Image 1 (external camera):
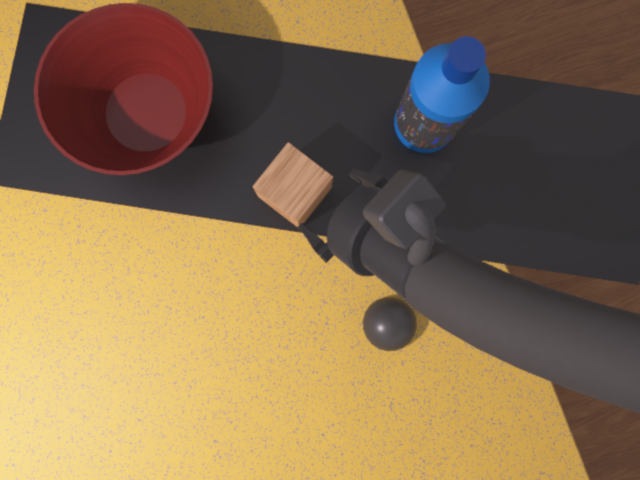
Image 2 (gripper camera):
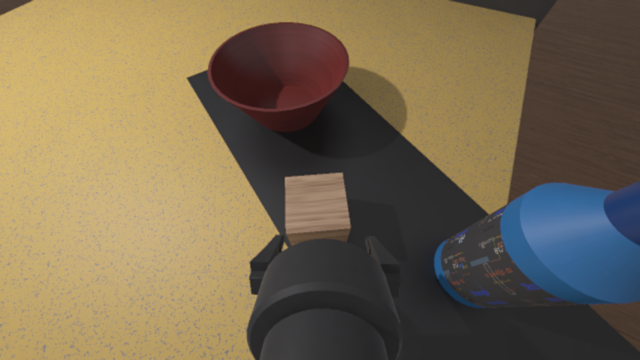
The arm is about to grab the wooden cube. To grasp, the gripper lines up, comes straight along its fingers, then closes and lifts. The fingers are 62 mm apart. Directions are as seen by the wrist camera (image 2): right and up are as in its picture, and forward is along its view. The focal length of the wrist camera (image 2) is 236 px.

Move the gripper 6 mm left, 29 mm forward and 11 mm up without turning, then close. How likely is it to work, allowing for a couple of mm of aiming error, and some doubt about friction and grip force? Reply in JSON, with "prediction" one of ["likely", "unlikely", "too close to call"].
{"prediction": "likely"}

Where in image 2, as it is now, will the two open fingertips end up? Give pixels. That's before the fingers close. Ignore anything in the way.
[283, 217] and [352, 218]

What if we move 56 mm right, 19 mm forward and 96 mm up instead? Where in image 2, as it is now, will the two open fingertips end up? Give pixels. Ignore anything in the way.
[353, 119] and [426, 119]

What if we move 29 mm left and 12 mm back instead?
[242, 241] and [327, 242]
